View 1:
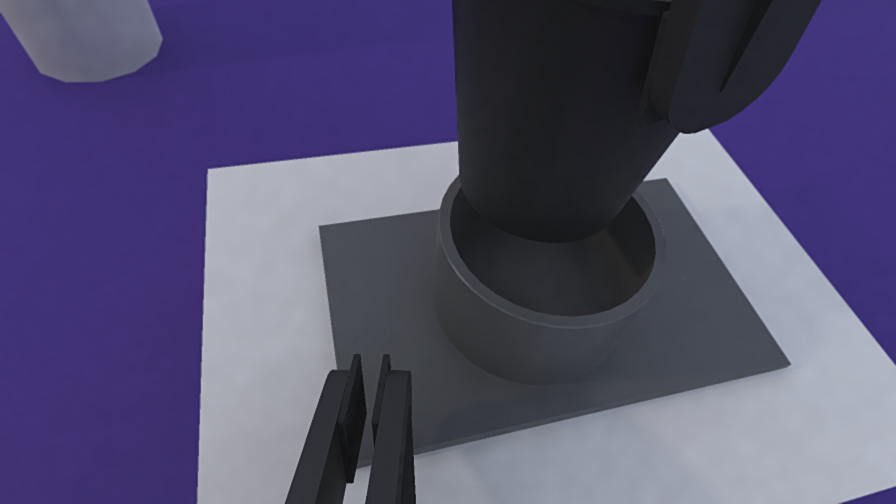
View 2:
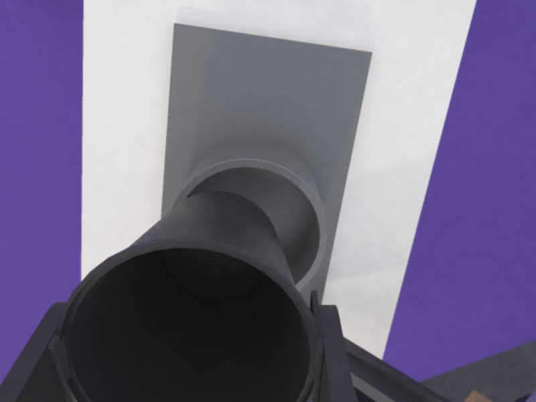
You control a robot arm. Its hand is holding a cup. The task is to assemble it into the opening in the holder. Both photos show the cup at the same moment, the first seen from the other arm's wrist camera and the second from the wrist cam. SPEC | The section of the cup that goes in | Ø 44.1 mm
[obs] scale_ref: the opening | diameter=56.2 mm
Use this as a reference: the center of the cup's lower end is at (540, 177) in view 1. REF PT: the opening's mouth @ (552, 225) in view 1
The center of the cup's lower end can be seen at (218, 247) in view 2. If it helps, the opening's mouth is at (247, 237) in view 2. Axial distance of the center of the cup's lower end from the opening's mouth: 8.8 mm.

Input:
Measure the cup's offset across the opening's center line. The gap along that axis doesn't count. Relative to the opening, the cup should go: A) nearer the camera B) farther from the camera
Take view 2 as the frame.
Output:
A
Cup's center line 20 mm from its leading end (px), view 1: (559, 118)
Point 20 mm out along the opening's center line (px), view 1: (572, 173)
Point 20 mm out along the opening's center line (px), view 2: (244, 260)
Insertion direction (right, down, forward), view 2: [0.01, -0.32, 0.95]
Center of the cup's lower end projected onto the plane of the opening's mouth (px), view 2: (221, 238)
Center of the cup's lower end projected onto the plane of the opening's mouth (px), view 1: (533, 199)
